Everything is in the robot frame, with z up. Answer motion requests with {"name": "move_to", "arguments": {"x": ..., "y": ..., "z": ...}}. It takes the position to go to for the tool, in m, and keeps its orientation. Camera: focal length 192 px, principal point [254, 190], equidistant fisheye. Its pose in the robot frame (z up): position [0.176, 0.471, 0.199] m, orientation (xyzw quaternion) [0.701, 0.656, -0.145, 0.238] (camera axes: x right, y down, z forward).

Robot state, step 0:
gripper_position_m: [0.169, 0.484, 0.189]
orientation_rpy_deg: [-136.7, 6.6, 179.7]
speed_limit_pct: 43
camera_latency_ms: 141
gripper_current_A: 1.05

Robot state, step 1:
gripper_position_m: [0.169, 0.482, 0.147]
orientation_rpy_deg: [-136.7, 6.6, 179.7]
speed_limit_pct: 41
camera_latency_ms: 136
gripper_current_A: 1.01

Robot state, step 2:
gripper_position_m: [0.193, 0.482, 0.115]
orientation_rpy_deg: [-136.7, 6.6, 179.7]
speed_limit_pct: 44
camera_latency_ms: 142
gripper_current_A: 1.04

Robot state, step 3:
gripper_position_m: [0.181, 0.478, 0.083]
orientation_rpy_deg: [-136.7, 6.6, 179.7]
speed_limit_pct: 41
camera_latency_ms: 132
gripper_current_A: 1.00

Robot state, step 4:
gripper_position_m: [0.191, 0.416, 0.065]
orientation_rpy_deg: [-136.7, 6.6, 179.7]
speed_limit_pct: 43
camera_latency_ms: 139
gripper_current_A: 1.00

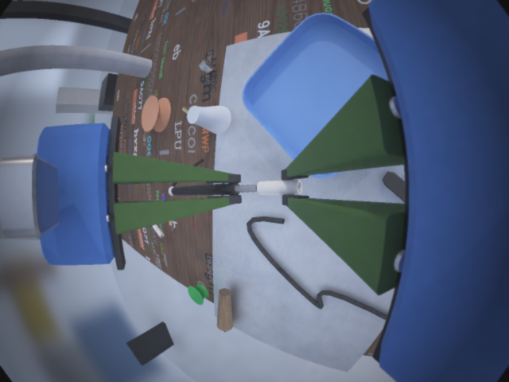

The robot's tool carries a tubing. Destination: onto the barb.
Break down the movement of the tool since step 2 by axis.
[-0.002, -0.066, -0.050]
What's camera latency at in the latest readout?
139 ms
